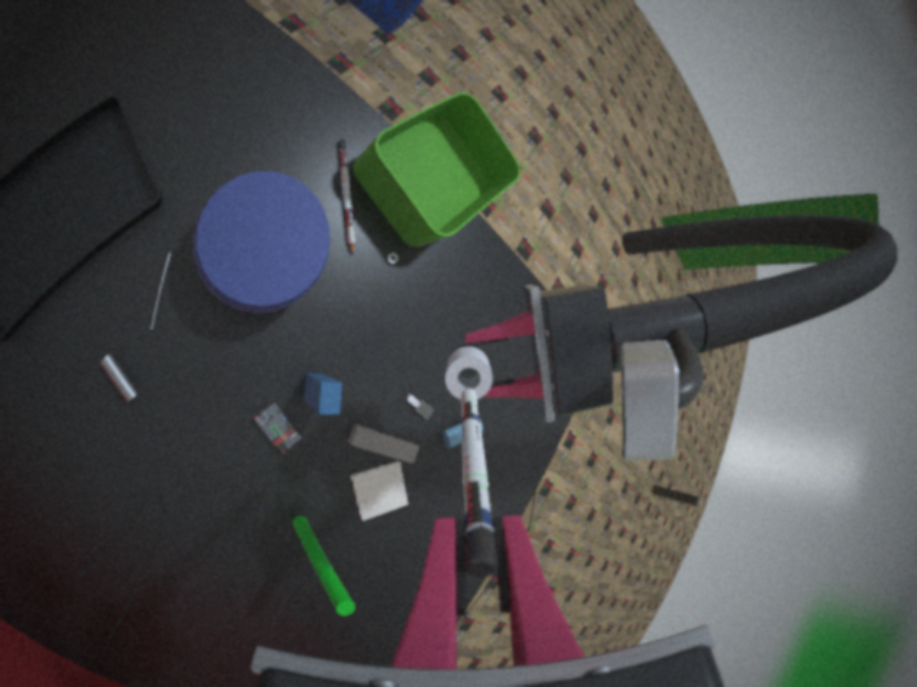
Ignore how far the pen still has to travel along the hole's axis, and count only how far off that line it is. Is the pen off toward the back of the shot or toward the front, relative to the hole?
Toward the front
